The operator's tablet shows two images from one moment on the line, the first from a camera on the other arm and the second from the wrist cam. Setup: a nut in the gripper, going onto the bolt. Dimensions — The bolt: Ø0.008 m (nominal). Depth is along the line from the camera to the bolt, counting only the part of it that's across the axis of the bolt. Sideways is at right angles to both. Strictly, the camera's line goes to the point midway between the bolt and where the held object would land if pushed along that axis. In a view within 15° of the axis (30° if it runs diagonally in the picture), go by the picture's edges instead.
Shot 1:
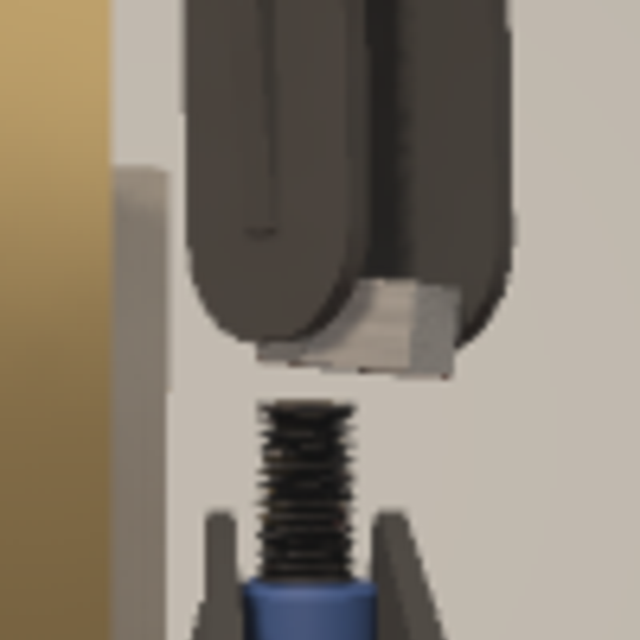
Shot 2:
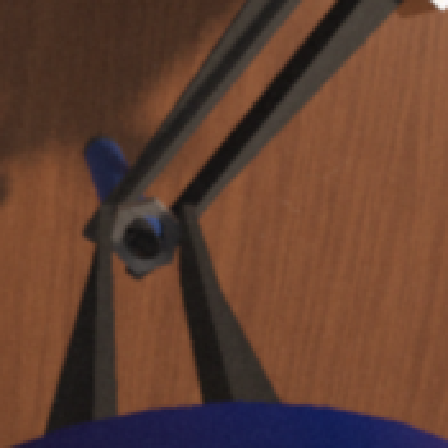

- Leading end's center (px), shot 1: (353, 370)
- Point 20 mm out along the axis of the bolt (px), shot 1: (307, 141)
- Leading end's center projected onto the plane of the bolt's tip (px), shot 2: (142, 227)
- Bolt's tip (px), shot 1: (306, 402)
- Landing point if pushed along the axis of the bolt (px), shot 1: (353, 404)
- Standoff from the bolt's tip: 2.5 mm
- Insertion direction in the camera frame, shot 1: [0.00, 1.00, 0.06]
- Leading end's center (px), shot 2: (143, 230)
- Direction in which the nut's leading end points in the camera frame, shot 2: [-0.01, -0.14, 0.99]
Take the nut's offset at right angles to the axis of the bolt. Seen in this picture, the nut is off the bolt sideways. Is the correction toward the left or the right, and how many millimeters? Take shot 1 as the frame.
Toward the left, 3.5 mm
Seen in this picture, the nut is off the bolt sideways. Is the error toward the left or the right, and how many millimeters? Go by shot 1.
Toward the right, 3.5 mm
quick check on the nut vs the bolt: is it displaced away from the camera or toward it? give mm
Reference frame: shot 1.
toward the camera, 3.2 mm
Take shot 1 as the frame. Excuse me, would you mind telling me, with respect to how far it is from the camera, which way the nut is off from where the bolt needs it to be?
Too near the camera
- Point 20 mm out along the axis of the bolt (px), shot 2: (155, 279)
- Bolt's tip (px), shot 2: (143, 249)
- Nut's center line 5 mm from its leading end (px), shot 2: (145, 235)
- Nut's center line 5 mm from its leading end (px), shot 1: (359, 304)
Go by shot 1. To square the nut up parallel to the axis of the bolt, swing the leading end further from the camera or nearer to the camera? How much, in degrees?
Further, 1 deg
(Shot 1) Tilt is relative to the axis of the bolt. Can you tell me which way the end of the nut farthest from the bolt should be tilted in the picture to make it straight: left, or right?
Left
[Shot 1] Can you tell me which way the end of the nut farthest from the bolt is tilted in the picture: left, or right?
Right
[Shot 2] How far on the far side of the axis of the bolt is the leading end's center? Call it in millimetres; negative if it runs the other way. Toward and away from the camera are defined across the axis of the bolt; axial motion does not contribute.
-4.4
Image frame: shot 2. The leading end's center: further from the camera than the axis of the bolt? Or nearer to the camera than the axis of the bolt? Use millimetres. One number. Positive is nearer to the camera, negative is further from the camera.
4.4
